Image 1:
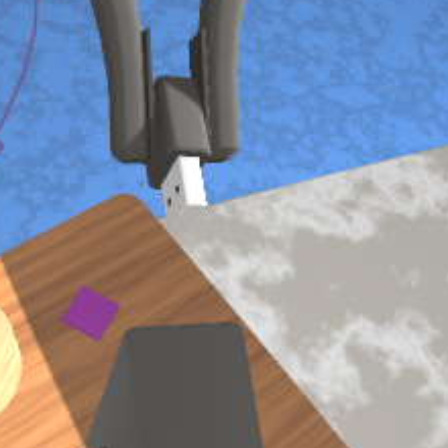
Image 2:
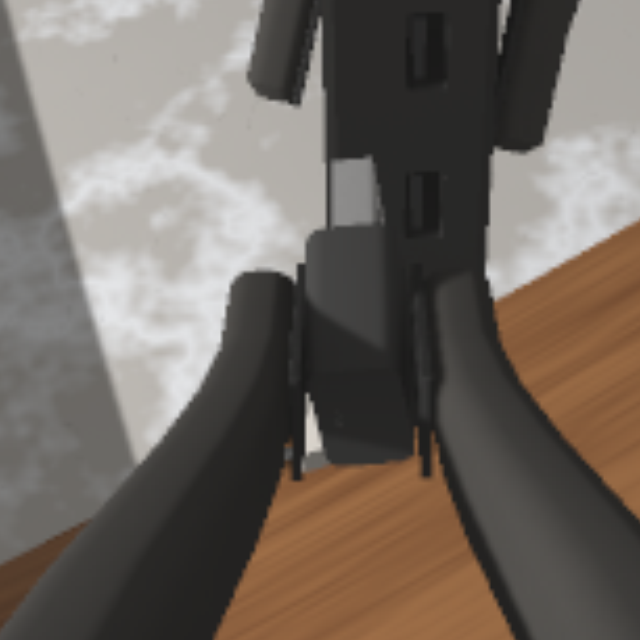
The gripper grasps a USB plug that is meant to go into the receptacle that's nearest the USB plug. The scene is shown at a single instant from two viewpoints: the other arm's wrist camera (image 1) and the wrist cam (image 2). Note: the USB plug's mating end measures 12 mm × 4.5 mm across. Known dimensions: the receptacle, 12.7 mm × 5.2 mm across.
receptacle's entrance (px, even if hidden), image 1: [162, 342]
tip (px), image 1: [187, 219]
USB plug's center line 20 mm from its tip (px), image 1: [174, 140]
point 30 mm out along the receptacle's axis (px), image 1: [143, 208]
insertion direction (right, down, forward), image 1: [0.13, 0.92, -0.36]
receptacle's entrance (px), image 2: [427, 52]
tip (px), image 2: [359, 195]
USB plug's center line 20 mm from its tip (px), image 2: [361, 330]
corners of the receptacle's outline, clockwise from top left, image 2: [407, 12], [449, 11], [447, 90], [406, 90]
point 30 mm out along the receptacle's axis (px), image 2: [437, 225]
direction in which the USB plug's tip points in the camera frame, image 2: [0.00, -0.62, 0.78]
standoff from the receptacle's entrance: 26.4 mm
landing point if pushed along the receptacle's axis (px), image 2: [357, 45]
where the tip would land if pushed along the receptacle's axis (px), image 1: [206, 337]
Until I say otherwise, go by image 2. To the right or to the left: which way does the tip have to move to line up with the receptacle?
right
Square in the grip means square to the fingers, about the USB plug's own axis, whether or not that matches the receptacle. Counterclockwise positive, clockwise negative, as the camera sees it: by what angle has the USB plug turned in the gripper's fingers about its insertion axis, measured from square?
8°
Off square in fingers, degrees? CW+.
-8°
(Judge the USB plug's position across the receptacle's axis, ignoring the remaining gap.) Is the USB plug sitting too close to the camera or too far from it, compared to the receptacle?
Too close
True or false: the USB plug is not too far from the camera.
True
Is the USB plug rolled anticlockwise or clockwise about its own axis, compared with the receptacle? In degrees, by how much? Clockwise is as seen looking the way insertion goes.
anticlockwise, 8 degrees
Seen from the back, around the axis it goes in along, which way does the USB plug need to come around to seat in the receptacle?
Clockwise
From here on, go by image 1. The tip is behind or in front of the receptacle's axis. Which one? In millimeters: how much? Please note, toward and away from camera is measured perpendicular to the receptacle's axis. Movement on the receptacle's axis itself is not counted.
behind, 1.0 mm
